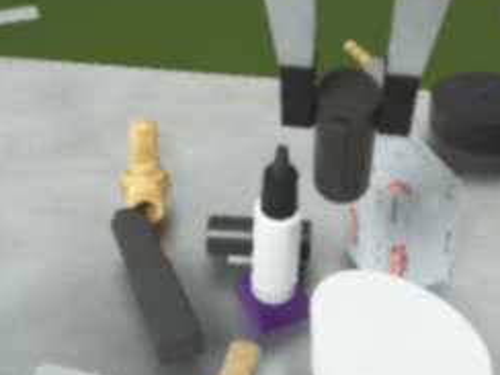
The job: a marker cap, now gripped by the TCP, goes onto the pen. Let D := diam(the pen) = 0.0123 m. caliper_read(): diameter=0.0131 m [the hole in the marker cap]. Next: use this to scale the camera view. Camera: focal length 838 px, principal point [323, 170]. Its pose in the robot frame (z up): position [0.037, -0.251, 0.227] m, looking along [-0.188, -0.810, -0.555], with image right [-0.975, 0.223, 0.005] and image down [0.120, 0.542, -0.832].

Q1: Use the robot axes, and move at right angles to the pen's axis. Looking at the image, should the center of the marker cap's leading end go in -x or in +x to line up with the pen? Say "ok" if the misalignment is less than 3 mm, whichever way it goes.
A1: +x

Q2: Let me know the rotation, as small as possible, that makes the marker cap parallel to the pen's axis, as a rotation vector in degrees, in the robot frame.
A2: [13, -6, 2]

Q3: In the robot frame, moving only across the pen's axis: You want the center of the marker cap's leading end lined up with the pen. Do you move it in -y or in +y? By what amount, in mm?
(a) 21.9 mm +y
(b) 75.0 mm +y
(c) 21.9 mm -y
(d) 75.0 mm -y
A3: c

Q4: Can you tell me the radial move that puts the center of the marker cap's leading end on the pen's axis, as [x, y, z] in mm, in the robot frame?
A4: [12.4, -21.9, 4.1]

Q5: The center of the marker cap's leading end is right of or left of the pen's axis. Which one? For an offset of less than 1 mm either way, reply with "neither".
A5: Right

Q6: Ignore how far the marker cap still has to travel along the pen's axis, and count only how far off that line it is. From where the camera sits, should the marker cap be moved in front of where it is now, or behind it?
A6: behind

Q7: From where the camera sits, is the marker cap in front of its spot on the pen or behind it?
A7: in front

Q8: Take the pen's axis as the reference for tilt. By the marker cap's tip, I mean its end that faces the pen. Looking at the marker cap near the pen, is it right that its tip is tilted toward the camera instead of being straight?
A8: No

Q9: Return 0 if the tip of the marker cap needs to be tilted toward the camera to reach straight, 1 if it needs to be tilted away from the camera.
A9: 0

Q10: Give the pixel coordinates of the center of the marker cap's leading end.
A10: [341, 180]

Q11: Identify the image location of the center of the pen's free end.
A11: [282, 148]

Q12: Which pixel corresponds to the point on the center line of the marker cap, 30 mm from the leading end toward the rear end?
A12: [346, 115]

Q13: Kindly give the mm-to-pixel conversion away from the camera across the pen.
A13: 2.2

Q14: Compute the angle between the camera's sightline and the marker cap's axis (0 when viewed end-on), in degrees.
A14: 33°

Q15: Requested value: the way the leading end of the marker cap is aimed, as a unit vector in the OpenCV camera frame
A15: [-0.02, 0.55, 0.83]

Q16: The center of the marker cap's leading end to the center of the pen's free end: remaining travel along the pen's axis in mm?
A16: 6.0 mm

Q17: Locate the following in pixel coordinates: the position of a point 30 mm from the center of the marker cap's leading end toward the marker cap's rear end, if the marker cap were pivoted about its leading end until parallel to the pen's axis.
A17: [352, 95]

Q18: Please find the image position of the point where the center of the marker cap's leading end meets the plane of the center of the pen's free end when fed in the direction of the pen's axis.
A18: [339, 195]
